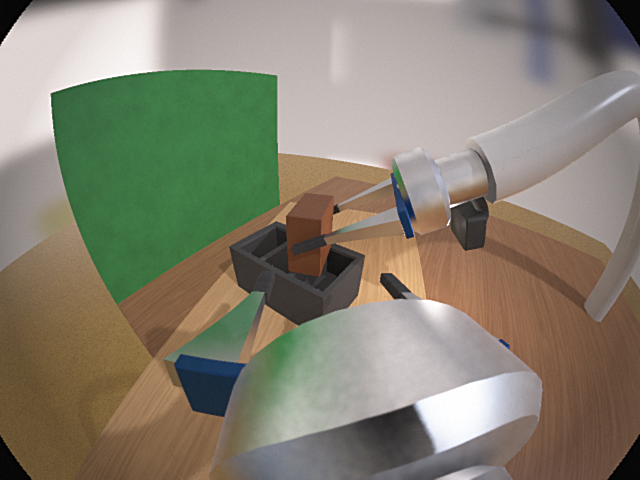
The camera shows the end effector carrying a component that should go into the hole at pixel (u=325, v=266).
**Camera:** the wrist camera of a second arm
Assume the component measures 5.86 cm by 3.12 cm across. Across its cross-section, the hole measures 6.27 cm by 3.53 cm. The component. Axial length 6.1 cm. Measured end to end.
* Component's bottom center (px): (311,257)
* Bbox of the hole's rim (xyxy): [292, 247, 354, 289]
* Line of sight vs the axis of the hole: 52°
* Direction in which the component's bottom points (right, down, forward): [-0.03, 0.85, 0.52]
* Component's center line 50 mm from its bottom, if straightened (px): (312,215)
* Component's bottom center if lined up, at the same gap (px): (325,263)
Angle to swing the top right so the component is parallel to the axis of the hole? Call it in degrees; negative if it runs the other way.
0
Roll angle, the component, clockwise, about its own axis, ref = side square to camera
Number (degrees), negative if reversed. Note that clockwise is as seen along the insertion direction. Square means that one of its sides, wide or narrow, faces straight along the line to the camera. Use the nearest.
15
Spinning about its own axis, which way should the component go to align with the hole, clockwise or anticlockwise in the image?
It should go clockwise.
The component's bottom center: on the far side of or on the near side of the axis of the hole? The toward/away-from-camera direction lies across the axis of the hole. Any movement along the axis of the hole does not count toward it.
Far side
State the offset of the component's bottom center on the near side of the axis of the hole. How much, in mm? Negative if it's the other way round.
-10.0
